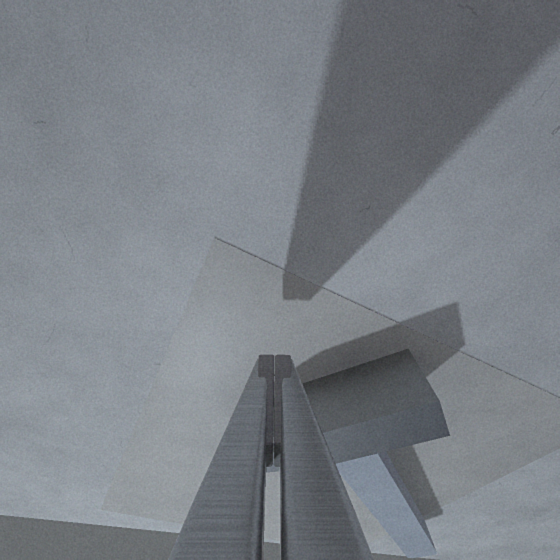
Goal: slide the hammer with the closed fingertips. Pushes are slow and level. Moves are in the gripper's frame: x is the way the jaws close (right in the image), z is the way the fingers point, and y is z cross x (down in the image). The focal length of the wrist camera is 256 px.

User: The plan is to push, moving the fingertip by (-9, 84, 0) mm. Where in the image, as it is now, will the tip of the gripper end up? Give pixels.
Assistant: (257, 466)

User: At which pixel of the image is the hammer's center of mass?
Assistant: (346, 427)

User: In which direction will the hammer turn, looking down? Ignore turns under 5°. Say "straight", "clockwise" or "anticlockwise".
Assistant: anticlockwise

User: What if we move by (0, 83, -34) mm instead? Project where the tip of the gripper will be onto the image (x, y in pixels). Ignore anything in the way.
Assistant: (271, 547)

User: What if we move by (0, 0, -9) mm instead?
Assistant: (274, 385)

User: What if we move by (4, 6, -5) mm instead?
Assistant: (283, 384)

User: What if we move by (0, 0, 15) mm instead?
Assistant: (275, 340)

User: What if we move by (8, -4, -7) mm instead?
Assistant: (295, 374)

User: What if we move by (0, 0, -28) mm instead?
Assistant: (273, 434)
